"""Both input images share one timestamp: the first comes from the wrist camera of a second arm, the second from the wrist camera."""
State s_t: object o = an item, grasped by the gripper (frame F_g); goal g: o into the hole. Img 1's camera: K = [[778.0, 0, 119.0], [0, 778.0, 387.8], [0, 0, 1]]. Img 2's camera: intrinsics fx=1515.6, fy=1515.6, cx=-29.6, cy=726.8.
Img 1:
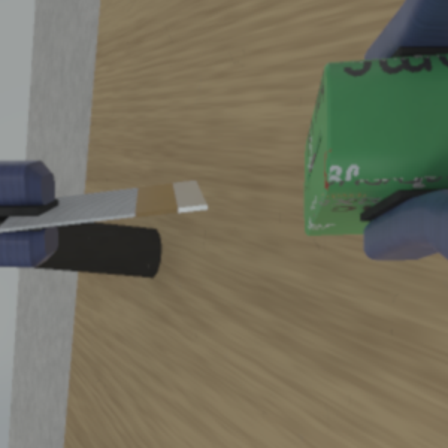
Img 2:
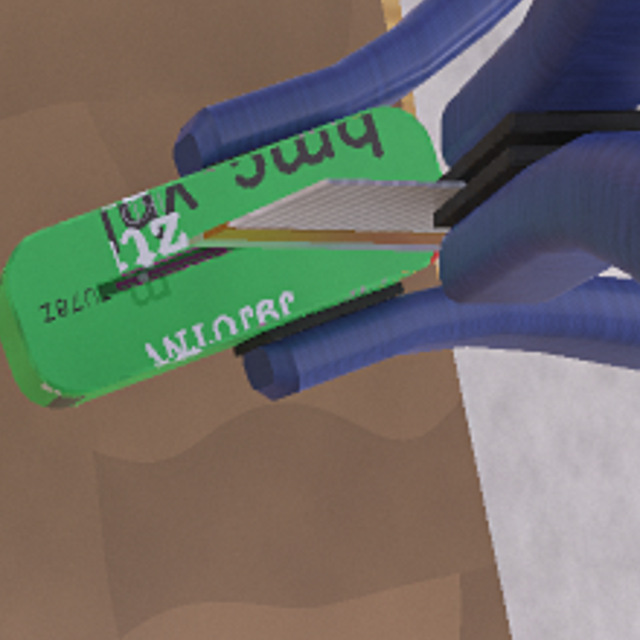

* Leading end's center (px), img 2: (338, 246)
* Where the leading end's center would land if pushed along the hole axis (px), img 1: (315, 188)
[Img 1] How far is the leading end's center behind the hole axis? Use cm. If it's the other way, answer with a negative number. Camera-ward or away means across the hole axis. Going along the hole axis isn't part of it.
-0.50
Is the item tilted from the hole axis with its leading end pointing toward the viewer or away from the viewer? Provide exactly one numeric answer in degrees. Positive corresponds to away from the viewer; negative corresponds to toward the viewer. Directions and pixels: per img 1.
7
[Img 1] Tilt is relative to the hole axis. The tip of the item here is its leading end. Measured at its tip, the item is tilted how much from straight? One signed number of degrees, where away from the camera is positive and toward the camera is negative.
+7°
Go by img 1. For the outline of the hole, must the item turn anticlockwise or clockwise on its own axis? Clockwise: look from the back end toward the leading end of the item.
Anticlockwise
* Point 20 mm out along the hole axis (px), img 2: (288, 195)
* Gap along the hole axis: 1.73 cm
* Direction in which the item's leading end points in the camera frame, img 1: [0.99, -0.10, -0.08]
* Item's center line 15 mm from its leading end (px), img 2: (416, 219)
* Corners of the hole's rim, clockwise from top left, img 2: (97, 285), (366, 186), (370, 198), (101, 298)
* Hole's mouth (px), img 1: (313, 158)
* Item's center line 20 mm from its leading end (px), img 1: (73, 207)
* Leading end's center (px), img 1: (201, 193)
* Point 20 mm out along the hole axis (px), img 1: (185, 164)
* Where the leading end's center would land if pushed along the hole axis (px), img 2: (286, 280)
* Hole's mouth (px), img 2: (233, 241)
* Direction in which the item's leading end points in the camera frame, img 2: [-0.19, -0.16, 0.97]
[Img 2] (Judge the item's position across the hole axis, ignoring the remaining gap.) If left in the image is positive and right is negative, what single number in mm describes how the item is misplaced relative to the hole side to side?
-5.6 mm
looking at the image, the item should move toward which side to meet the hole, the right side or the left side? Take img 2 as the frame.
the left side
